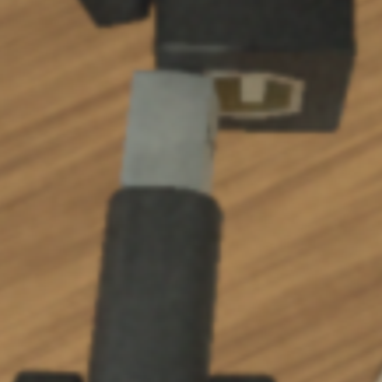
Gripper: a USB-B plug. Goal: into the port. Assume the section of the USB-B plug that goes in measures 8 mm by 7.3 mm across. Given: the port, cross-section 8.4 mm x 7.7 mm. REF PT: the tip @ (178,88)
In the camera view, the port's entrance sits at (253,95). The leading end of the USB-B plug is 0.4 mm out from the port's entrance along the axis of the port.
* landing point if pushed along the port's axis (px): (178,84)
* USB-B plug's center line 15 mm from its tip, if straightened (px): (173,233)
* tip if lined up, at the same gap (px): (252,98)

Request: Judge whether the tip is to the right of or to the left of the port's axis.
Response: left

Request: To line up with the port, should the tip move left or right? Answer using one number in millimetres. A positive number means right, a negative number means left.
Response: 7.4

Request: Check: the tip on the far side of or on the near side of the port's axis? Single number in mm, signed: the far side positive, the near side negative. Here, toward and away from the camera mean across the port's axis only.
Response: -2.0

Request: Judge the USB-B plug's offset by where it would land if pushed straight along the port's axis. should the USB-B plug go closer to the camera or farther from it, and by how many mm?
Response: farther from the camera, 2.0 mm
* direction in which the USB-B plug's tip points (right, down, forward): [0.07, -0.95, 0.30]
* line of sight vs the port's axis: 65°

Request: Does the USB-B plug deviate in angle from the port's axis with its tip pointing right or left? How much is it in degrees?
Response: 3° right

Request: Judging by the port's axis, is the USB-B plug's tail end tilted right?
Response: no

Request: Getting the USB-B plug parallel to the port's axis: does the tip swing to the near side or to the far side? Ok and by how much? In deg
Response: 0°
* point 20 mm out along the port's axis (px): (250,288)
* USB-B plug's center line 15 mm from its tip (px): (163,233)

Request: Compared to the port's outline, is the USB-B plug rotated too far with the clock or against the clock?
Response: against

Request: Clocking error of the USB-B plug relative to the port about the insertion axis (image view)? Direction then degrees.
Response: CCW 8 deg
